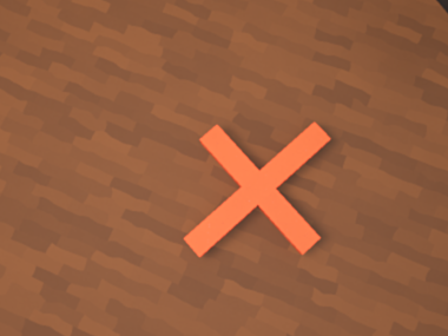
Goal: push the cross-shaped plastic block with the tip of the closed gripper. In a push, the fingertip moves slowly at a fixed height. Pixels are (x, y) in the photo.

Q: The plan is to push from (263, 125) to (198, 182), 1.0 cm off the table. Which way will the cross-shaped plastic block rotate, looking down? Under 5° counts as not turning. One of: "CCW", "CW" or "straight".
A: CCW
